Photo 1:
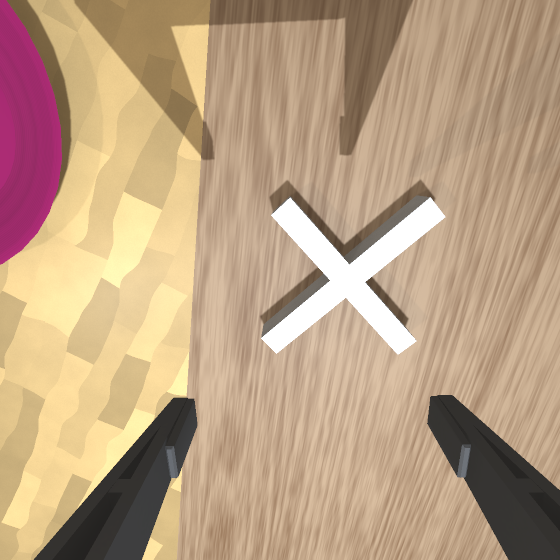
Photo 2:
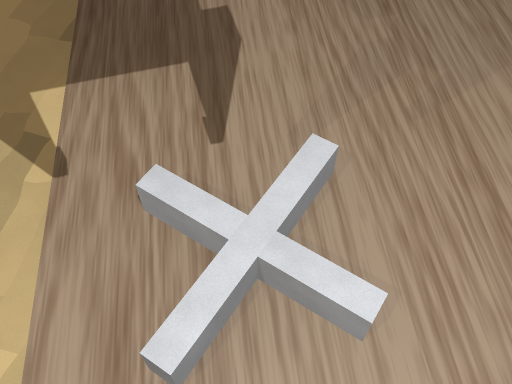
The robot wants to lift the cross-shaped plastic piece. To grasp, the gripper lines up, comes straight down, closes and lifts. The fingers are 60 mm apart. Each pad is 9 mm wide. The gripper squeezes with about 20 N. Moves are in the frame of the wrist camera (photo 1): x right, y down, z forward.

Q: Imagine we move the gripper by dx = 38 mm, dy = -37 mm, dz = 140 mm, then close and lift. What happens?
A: It's held firmly, and lifts cleanly.
